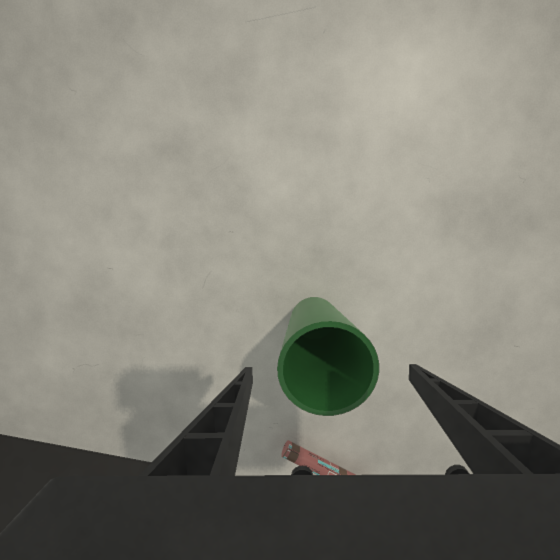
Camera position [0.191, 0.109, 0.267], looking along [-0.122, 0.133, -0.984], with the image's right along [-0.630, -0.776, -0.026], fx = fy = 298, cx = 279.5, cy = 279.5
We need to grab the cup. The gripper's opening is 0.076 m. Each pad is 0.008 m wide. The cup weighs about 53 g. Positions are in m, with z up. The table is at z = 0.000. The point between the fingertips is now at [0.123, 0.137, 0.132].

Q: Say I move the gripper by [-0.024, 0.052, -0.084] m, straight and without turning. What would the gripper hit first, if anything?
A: The cup

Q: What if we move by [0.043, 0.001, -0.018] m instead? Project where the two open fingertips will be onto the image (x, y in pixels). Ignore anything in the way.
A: [203, 301] and [346, 298]

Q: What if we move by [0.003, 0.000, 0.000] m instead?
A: [248, 369] and [405, 367]

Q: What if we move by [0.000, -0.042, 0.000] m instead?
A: [320, 323] and [484, 320]

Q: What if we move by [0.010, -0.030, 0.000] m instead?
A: [286, 322] and [449, 318]

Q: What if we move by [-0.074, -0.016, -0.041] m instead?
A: [351, 412] and [470, 411]

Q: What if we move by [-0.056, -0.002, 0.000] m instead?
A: [325, 451] and [476, 450]

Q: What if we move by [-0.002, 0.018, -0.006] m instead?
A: [230, 390] and [377, 388]
